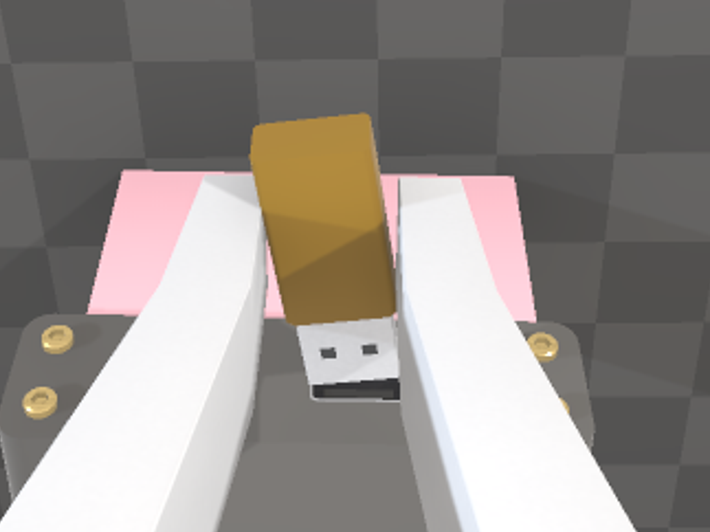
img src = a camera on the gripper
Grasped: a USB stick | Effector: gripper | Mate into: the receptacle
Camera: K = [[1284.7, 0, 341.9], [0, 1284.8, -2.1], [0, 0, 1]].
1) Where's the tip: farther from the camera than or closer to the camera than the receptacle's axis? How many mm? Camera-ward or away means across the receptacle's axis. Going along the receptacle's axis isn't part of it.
closer, 6 mm
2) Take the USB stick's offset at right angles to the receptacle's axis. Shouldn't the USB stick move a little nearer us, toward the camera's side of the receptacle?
No
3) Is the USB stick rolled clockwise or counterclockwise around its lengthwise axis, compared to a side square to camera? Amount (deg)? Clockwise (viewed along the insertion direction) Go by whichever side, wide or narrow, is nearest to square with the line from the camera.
clockwise, 9 degrees
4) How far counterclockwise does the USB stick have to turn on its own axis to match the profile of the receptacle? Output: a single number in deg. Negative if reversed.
0
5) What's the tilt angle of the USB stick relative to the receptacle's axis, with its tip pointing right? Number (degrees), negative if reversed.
9
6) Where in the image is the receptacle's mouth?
(358, 384)
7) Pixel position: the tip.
(355, 369)
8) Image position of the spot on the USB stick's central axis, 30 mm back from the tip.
(321, 191)
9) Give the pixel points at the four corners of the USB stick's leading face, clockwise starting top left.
(310, 360), (400, 352), (401, 378), (309, 386)
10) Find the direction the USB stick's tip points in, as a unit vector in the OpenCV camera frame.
[0.14, 0.85, 0.51]
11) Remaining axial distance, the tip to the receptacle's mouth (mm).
10 mm
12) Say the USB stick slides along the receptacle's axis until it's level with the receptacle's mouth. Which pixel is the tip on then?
(354, 420)
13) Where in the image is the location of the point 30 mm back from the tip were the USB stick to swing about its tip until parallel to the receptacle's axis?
(358, 191)
